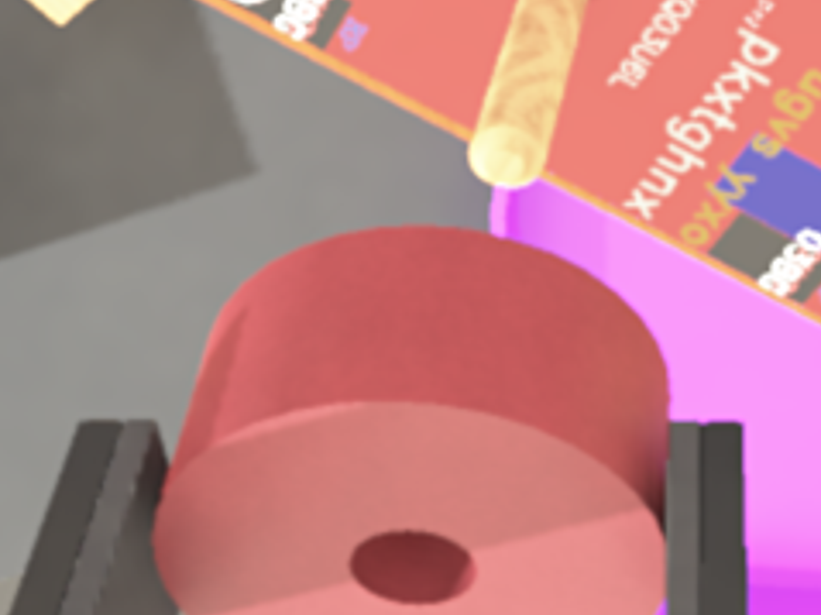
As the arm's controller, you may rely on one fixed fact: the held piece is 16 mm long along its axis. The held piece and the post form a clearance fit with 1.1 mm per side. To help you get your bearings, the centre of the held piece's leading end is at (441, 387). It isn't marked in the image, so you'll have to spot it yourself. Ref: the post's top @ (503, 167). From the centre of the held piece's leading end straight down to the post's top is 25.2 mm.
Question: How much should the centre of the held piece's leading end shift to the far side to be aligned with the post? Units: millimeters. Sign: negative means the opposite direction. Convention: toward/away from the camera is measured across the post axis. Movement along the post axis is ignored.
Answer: -2.7
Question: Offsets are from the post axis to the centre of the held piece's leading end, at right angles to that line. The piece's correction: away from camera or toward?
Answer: Toward the camera.
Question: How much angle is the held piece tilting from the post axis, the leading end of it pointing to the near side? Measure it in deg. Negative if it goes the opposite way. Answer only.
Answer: 5
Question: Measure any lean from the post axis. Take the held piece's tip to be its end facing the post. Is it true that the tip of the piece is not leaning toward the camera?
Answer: No
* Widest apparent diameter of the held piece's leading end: 464 px
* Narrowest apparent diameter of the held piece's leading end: 302 px
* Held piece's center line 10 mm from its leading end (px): (424, 495)
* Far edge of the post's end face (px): (499, 182)
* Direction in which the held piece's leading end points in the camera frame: [0.00, -0.60, 0.80]
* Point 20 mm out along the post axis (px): (459, 316)
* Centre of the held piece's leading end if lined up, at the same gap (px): (446, 362)
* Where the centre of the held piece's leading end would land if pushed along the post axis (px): (499, 190)
